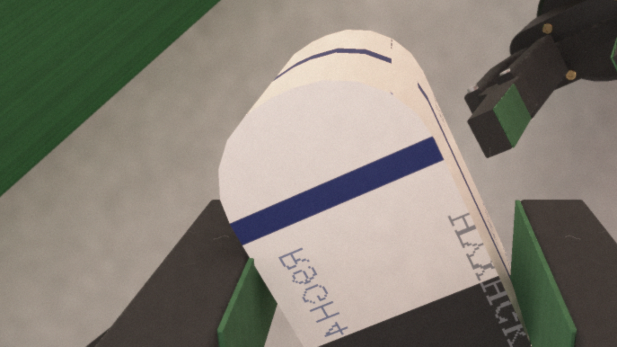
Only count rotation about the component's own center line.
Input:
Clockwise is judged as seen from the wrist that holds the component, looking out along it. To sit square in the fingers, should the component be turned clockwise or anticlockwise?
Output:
Clockwise

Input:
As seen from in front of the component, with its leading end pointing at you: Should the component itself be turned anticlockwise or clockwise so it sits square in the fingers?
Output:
Anticlockwise
